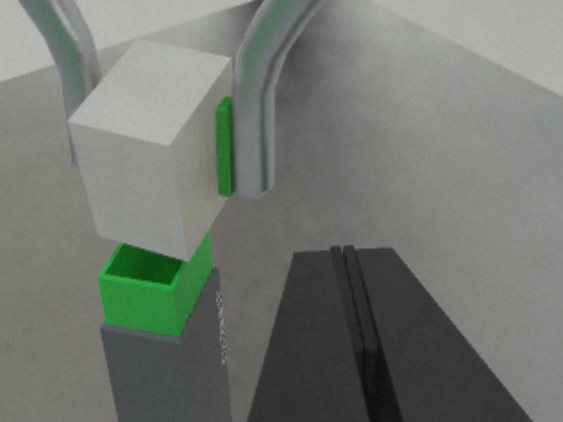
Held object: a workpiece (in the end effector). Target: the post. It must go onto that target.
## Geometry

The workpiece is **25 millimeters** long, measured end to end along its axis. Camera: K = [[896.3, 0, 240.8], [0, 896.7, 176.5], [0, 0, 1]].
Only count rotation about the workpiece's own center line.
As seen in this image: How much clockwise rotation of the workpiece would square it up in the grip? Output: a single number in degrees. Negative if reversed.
-7.4
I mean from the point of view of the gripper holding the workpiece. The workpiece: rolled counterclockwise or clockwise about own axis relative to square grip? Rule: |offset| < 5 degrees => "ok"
clockwise
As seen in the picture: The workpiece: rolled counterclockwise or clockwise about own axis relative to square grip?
clockwise
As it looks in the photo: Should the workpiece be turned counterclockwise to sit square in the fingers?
yes
